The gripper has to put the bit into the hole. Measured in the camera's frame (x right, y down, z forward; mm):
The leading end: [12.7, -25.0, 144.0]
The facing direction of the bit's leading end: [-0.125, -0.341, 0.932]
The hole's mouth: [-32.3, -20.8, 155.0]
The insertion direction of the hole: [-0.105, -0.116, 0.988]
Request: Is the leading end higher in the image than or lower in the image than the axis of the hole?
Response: Higher

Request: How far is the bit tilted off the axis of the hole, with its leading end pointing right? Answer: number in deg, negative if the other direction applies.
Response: -1

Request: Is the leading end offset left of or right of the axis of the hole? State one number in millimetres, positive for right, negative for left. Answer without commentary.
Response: 44

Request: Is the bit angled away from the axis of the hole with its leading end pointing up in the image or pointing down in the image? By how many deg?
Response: Up, 13°
